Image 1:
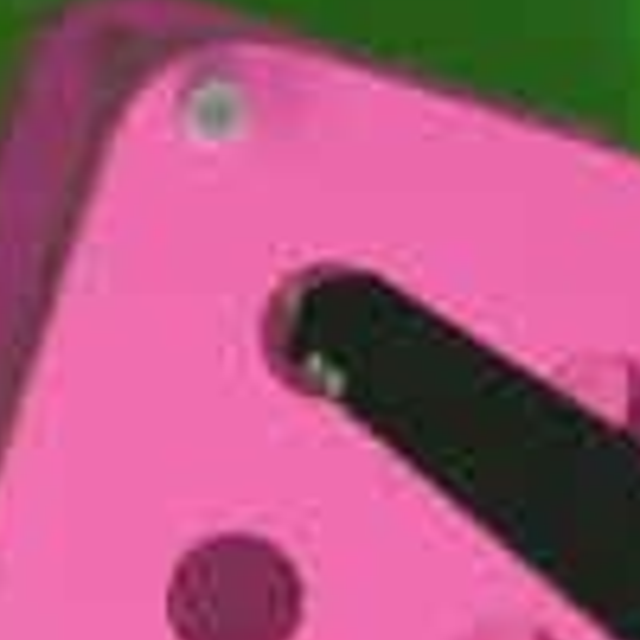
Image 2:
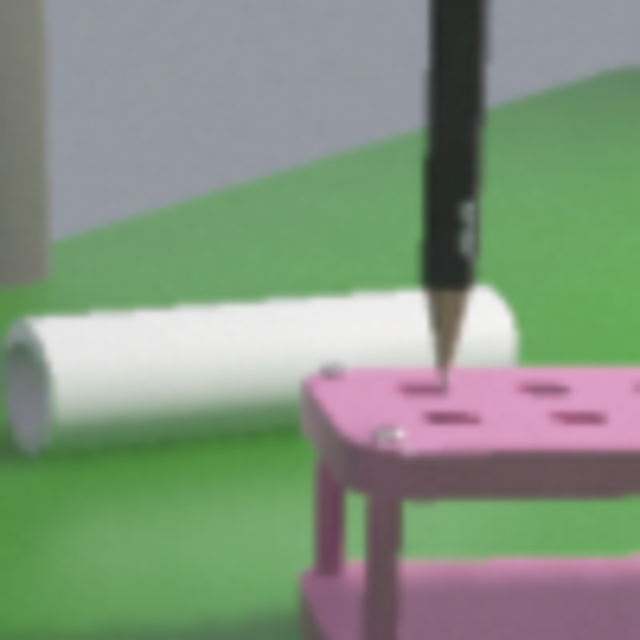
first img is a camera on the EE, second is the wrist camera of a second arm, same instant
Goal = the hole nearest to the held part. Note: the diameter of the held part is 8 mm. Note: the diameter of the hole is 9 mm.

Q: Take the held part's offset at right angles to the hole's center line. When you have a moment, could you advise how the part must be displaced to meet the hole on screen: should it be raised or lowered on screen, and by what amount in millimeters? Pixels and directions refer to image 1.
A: Lowered, 3.6 mm

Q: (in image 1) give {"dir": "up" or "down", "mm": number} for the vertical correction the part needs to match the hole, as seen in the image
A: {"dir": "down", "mm": 3.6}

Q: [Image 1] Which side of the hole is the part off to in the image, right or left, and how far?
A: Left, 3.8 mm
